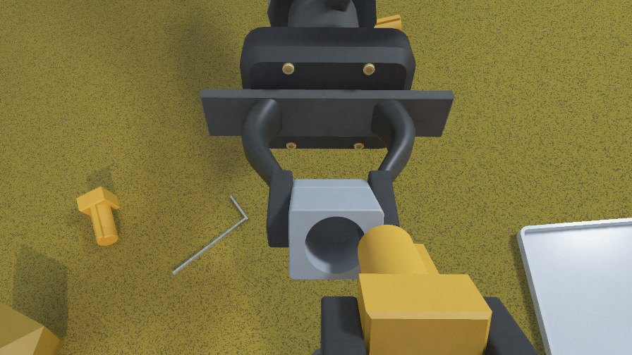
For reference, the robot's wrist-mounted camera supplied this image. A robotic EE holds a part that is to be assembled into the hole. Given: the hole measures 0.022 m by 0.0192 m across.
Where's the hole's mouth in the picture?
(335, 245)
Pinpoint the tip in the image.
(385, 248)
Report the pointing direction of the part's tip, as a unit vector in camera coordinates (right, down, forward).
[0.00, -0.32, 0.95]
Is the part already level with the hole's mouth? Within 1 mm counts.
Yes
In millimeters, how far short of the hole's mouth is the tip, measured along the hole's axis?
0.7 mm
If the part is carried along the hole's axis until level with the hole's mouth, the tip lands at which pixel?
(384, 247)
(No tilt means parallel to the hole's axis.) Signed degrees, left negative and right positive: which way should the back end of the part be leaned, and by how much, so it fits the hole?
+2°
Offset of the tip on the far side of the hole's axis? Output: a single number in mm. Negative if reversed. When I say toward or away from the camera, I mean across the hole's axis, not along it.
5.2
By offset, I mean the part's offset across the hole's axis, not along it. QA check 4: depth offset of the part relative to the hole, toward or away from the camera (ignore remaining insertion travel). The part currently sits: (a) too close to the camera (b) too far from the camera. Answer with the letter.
b
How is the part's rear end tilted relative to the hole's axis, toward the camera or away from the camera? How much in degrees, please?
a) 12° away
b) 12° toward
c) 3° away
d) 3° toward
c
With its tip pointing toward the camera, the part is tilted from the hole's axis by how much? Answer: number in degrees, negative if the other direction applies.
3
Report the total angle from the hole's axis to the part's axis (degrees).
4°
